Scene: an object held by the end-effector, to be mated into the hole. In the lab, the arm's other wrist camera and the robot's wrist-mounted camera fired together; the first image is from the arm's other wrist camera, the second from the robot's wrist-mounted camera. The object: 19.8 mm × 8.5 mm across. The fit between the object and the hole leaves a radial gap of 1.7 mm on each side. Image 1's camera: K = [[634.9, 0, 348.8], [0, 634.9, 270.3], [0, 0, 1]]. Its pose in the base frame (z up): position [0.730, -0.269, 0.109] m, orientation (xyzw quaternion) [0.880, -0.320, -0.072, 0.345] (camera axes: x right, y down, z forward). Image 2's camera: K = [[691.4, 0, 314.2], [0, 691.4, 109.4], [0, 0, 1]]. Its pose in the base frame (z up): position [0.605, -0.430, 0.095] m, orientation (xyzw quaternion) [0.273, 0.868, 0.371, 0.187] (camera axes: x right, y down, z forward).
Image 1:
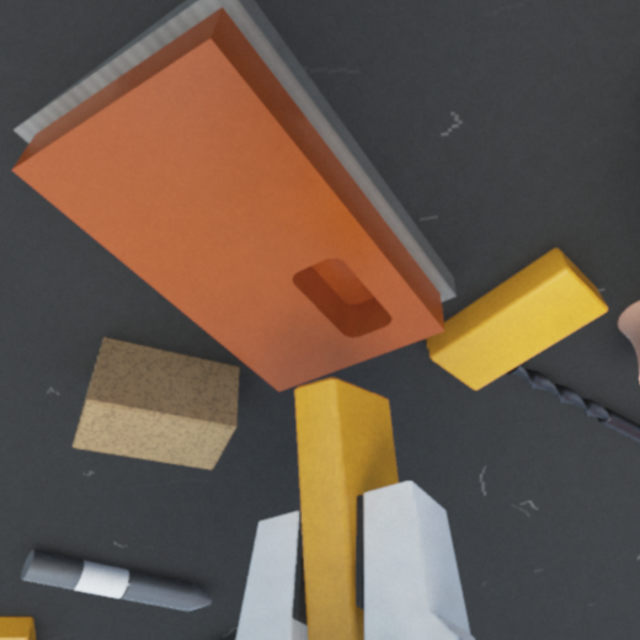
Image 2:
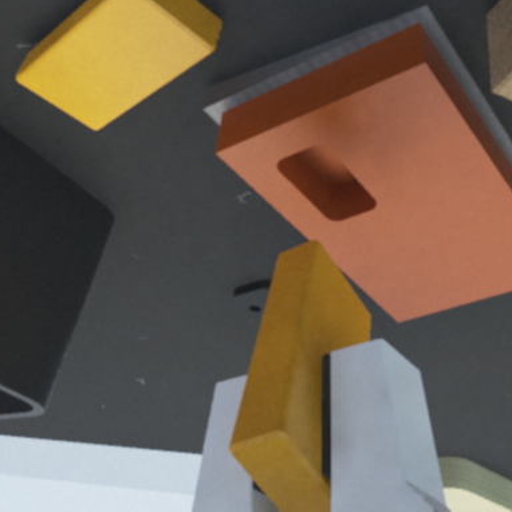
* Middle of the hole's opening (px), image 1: (343, 300)
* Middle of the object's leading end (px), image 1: (343, 392)
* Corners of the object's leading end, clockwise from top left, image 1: (296, 386), (332, 376), (386, 397), (352, 406)
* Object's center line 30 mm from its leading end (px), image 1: (360, 577)
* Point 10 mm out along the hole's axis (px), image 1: (342, 338)
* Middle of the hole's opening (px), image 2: (328, 185)
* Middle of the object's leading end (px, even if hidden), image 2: (325, 285)
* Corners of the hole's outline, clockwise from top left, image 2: (270, 163), (323, 141), (381, 206), (332, 224)
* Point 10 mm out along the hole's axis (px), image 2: (328, 226)
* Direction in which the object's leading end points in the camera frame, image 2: [0.12, -0.44, 0.89]
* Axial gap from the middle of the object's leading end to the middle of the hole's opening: 22.5 mm
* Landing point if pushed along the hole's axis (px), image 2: (325, 186)
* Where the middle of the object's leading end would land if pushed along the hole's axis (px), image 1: (345, 299)
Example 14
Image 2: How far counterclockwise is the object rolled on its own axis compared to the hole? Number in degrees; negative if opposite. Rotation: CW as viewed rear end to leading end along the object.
0
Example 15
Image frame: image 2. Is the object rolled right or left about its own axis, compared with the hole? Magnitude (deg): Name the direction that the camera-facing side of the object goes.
0°
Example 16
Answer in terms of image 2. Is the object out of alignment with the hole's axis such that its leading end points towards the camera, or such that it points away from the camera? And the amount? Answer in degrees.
Away, 18°
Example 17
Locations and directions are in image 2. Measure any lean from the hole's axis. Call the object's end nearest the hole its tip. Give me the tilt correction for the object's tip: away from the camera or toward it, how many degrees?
Toward the camera, 18°
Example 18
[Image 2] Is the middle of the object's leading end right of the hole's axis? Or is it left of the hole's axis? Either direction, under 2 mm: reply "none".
none
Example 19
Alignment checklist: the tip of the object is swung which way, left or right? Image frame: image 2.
right
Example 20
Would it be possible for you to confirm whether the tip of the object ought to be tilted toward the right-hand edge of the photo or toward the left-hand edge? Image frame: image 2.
It ought to be tilted toward the left-hand edge.
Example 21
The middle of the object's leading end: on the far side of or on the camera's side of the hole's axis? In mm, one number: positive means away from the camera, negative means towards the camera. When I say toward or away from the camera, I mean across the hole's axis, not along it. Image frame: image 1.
-0.2
